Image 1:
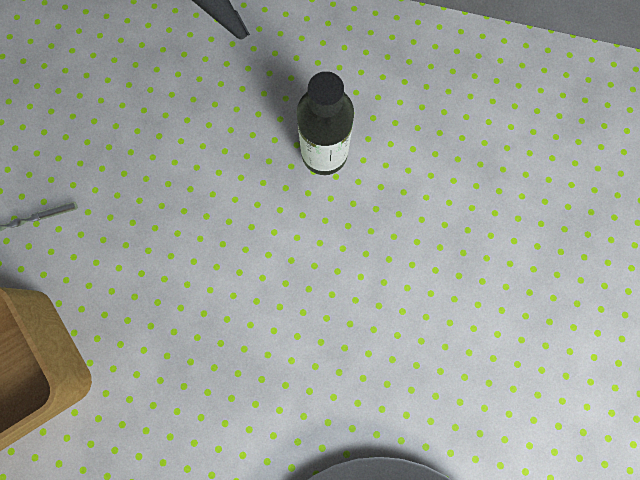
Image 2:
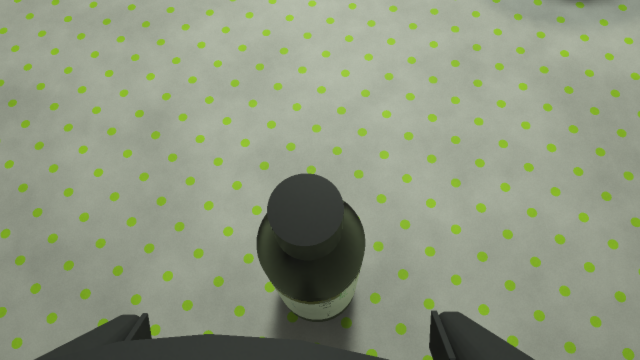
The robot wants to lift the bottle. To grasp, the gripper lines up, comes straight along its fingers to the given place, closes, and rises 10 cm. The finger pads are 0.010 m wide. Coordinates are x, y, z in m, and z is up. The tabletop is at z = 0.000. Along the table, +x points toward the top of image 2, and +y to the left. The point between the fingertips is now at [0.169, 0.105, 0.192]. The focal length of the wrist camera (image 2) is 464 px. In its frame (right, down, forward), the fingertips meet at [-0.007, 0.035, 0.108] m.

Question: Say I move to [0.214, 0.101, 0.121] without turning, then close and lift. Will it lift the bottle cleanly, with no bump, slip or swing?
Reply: Yes
